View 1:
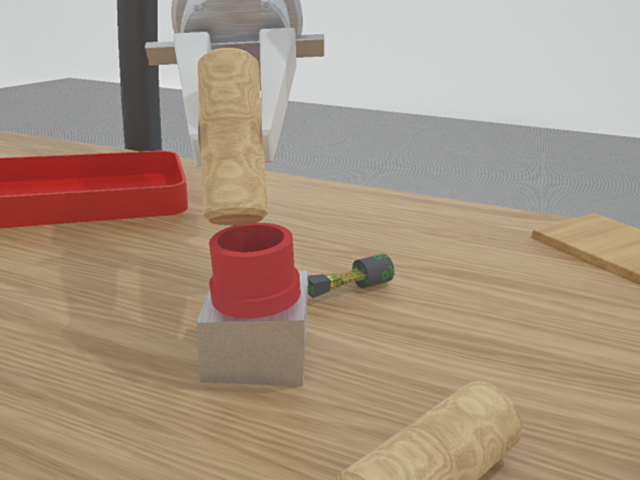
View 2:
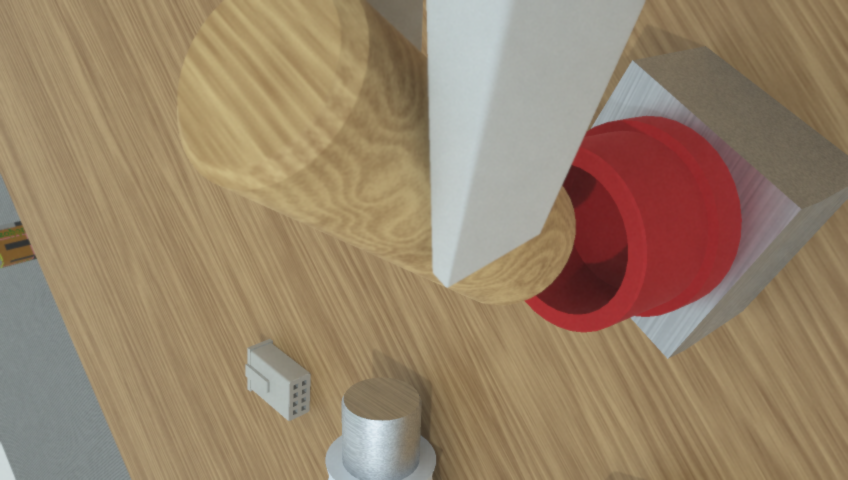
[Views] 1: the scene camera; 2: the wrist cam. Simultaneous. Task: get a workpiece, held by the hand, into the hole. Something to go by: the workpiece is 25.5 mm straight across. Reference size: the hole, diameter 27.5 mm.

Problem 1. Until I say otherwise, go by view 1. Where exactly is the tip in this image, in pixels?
[236, 219]
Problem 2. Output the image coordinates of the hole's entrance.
[251, 237]
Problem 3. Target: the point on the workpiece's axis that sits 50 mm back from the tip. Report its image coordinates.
[230, 102]
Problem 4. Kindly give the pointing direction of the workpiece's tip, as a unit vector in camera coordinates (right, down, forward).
[0.08, 0.98, -0.17]
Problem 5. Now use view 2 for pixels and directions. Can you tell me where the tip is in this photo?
[508, 235]
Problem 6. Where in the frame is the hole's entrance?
[563, 239]
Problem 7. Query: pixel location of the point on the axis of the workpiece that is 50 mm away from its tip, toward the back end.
[352, 131]
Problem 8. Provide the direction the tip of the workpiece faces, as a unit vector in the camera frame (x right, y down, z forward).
[0.48, 0.25, 0.84]
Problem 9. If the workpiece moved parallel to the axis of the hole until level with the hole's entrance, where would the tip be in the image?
[542, 226]
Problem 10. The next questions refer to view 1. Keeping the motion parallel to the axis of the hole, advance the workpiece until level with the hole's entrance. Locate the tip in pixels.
[238, 239]
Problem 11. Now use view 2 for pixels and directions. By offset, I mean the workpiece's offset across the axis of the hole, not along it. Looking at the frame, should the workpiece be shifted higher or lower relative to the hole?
Lower
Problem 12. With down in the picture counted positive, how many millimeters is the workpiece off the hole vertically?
-3 mm
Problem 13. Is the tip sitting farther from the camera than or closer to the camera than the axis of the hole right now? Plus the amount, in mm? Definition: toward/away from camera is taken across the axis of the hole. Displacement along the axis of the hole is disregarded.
farther, 4 mm
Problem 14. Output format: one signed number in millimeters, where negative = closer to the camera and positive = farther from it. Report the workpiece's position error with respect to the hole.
4
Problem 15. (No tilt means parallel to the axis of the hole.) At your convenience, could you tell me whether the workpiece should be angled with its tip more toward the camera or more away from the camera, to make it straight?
Toward
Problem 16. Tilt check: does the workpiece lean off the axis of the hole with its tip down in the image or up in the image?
down
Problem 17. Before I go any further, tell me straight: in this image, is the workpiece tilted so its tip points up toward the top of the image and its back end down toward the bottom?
No
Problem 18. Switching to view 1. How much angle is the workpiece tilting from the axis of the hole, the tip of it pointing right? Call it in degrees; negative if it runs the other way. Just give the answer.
-2
